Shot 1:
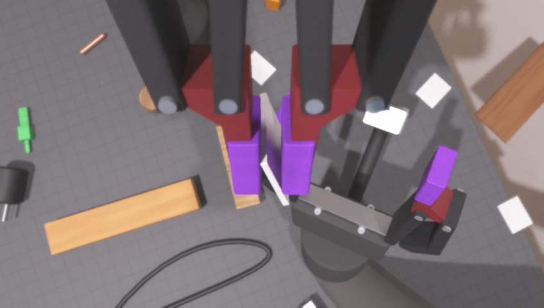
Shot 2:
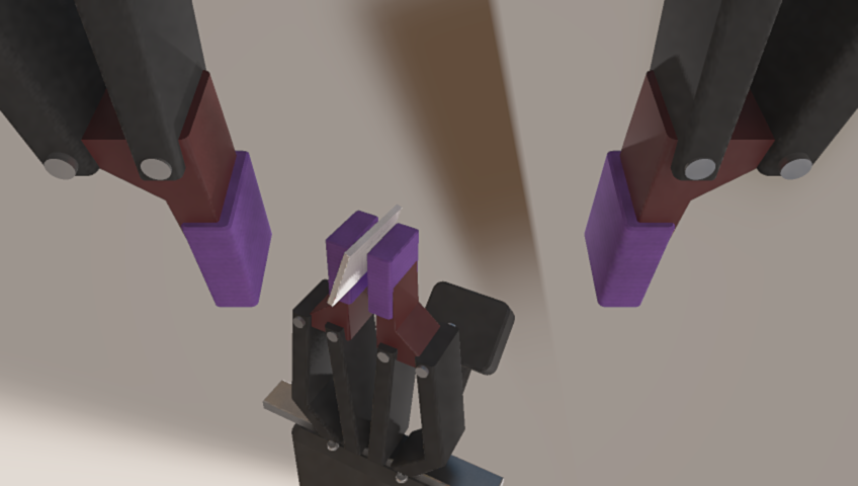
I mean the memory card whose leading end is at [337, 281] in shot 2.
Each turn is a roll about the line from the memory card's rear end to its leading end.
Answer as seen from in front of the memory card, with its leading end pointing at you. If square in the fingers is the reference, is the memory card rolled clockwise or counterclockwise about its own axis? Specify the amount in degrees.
18° clockwise
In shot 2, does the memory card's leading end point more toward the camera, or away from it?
Toward
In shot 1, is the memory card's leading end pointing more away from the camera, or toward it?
Away
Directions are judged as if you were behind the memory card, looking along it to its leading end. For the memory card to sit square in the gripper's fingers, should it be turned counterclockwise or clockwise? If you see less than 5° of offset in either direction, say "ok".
Clockwise
